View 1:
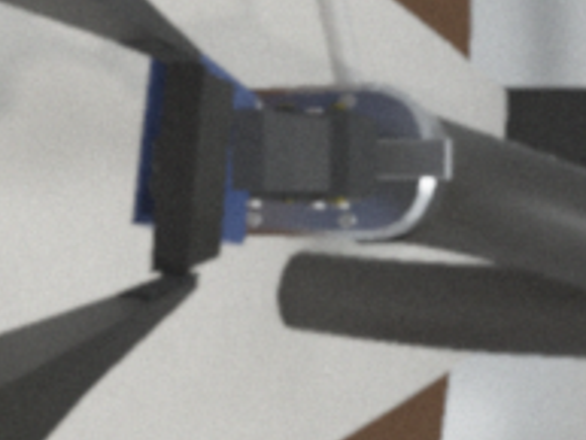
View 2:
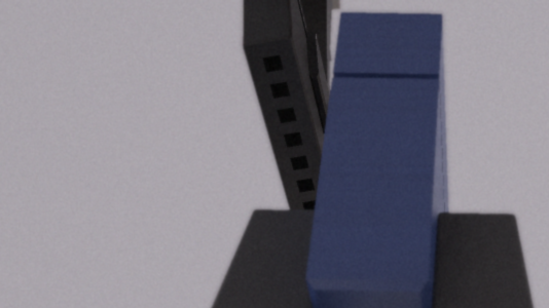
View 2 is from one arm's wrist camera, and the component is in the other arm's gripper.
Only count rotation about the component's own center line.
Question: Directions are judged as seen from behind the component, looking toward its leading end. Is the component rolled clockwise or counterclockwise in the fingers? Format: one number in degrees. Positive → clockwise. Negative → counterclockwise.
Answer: 5

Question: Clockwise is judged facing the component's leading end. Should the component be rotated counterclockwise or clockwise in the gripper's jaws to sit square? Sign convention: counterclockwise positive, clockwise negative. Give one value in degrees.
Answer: -5

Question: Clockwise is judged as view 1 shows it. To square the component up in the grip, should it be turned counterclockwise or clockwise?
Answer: counterclockwise

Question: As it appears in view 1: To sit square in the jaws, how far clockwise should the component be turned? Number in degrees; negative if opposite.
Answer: -5

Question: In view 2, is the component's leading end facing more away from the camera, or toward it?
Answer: toward
